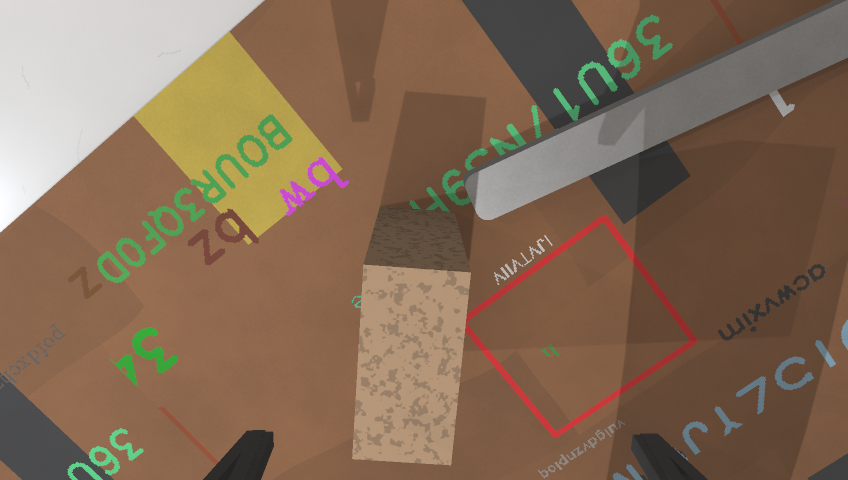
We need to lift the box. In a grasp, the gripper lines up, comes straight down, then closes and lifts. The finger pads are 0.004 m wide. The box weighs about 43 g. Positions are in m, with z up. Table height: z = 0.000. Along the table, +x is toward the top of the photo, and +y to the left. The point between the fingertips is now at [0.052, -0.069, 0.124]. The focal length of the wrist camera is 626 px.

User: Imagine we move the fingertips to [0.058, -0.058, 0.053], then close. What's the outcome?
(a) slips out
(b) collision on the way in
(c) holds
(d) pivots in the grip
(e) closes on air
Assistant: c

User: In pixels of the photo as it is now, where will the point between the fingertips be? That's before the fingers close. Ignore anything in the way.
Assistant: [411, 310]

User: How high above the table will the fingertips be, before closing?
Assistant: 0.053 m
